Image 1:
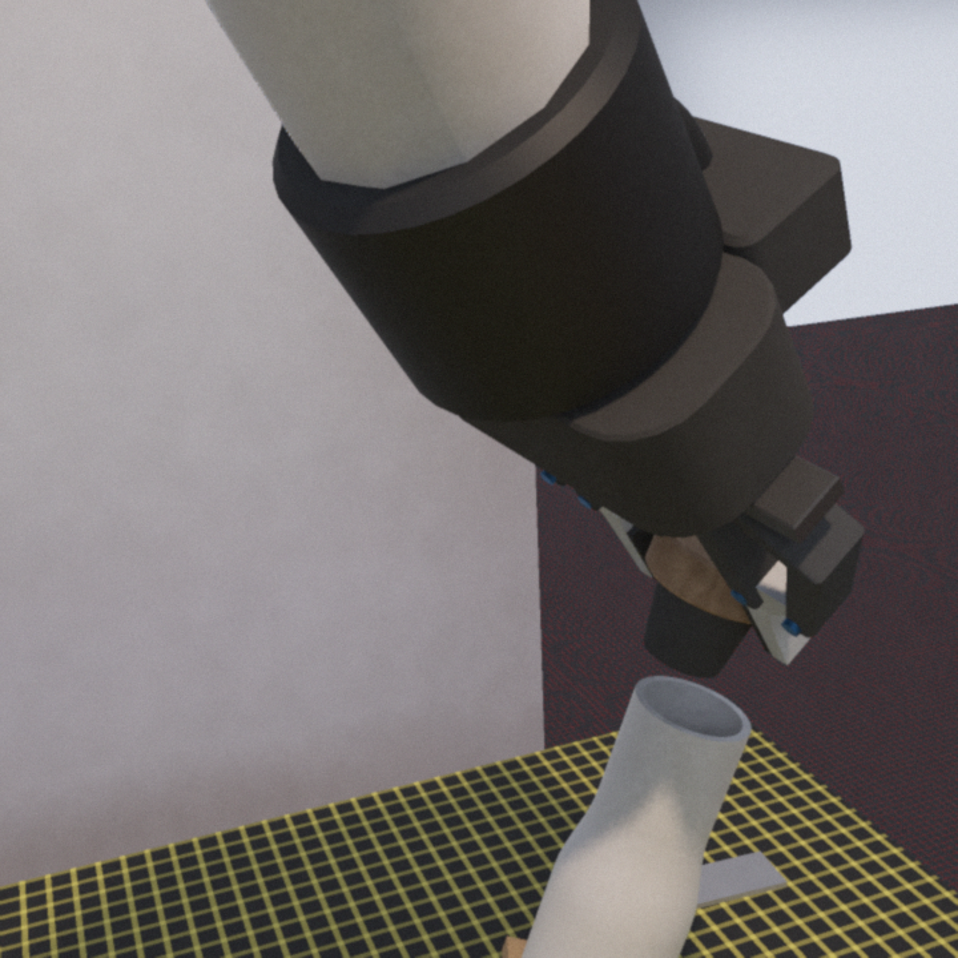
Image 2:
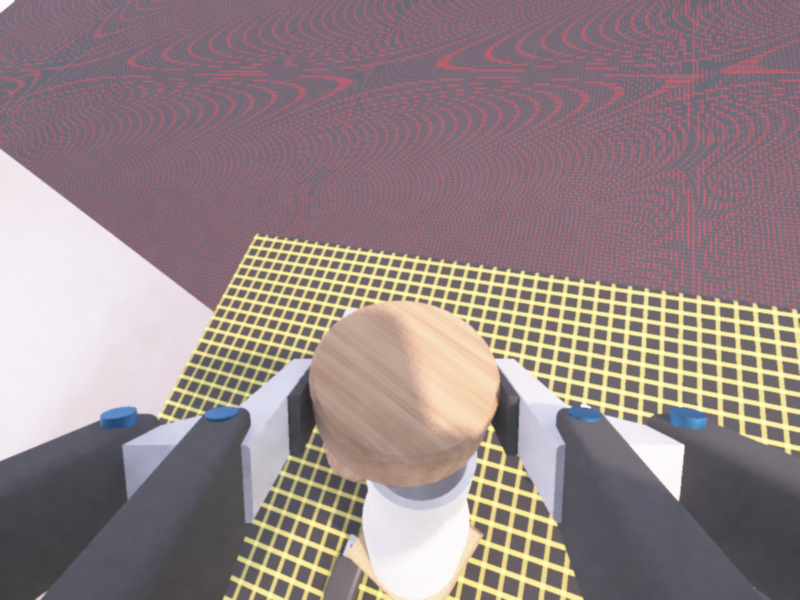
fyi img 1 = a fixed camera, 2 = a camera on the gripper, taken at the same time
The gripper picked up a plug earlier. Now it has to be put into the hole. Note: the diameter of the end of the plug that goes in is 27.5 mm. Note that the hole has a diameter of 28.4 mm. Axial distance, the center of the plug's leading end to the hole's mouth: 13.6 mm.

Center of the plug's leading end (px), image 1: (681, 654)
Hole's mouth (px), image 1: (692, 707)
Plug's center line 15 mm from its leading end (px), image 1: (702, 607)
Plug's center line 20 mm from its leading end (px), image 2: (401, 403)
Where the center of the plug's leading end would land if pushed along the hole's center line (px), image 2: (397, 463)
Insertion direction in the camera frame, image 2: [0.00, 0.69, 0.72]
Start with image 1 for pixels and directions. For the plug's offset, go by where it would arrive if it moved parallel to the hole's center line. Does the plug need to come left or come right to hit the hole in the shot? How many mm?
Right, 7.8 mm
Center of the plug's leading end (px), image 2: (396, 442)
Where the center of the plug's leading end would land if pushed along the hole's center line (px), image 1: (665, 697)
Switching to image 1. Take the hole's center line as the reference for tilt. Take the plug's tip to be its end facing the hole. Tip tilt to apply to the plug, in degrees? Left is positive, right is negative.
-3°
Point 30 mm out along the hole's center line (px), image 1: (729, 611)
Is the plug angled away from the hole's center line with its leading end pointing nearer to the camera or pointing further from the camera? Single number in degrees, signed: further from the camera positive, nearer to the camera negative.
+2
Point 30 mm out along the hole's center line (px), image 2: (423, 394)
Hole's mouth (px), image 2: (419, 449)
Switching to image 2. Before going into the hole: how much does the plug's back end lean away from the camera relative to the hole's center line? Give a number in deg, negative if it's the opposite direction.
0
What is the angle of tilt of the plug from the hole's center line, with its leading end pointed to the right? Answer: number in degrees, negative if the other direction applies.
-4
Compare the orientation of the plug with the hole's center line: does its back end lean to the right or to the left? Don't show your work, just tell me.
Right
